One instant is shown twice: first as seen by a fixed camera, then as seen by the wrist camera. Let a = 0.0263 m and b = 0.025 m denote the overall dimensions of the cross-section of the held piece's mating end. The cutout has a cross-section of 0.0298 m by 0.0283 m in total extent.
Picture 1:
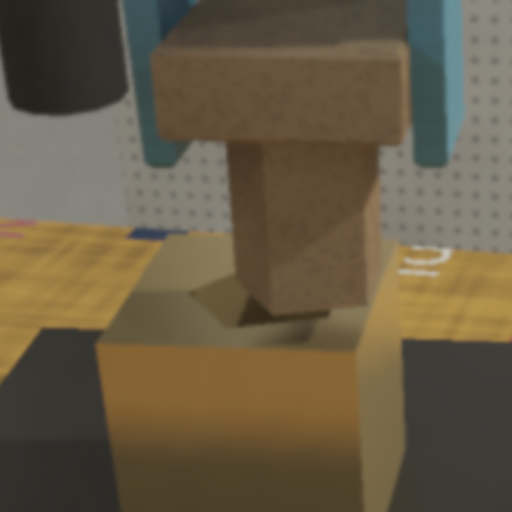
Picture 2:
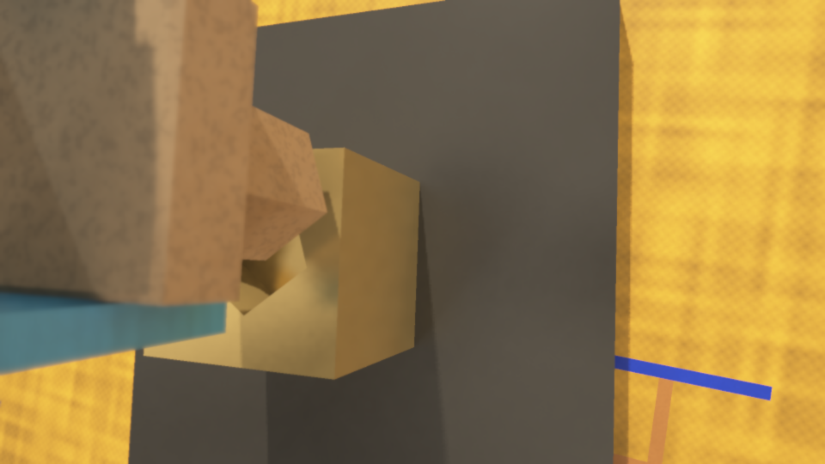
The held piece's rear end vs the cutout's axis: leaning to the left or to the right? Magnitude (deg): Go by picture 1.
1 degree right
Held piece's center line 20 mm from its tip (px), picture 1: (306, 174)
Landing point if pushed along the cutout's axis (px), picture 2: (288, 195)
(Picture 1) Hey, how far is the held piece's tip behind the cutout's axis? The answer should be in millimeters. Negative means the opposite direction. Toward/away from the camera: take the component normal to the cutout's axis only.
-12
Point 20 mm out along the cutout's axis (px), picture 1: (261, 190)
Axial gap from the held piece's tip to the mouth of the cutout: 7 mm
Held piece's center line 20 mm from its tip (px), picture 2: (198, 172)
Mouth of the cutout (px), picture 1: (269, 294)
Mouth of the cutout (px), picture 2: (247, 242)
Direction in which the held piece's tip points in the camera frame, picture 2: [0.35, 0.08, 0.93]
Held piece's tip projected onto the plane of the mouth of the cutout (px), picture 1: (314, 318)
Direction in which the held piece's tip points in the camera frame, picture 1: [0.03, 0.83, 0.56]
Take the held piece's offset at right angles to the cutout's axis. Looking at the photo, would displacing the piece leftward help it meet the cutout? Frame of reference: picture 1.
Yes
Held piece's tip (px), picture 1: (312, 283)
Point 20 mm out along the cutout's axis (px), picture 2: (179, 237)
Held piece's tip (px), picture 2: (269, 190)
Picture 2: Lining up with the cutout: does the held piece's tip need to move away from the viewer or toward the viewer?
Away
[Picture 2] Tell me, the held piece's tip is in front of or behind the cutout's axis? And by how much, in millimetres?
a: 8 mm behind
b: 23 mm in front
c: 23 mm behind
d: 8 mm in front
d
